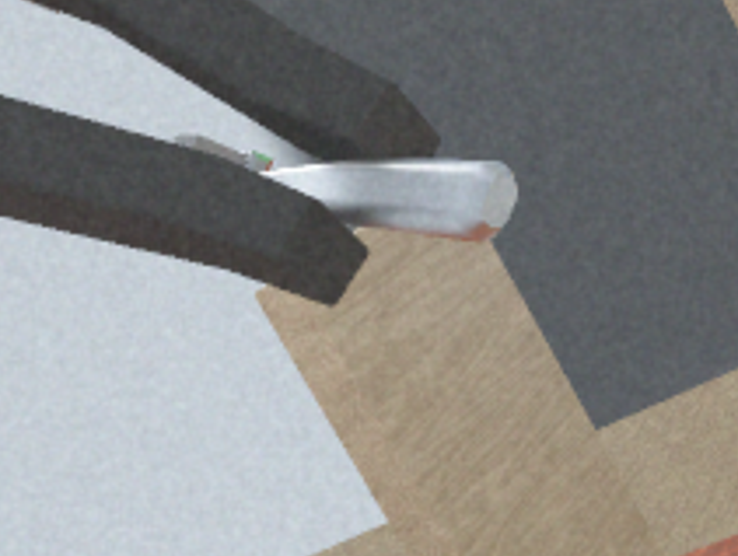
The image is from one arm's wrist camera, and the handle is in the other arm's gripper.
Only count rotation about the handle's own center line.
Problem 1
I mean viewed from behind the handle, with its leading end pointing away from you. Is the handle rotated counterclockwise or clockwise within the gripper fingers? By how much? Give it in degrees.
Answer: clockwise, 13°
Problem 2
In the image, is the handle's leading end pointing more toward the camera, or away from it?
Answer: toward
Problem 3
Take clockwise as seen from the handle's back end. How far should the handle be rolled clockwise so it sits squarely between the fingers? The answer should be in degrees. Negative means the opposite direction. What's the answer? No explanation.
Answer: -13
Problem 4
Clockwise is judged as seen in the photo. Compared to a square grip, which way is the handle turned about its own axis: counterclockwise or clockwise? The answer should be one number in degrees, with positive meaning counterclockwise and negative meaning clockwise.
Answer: 13
